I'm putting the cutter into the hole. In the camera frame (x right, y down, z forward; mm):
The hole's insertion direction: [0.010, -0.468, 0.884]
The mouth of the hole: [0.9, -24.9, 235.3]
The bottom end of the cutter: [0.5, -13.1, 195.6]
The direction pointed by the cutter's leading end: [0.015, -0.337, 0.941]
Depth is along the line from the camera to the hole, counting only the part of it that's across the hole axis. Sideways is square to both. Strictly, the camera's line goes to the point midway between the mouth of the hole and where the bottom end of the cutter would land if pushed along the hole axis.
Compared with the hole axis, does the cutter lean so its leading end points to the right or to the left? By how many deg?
0°

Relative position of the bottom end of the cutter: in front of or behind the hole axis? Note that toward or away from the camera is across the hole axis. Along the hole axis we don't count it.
In front

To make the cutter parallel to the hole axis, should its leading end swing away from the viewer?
No
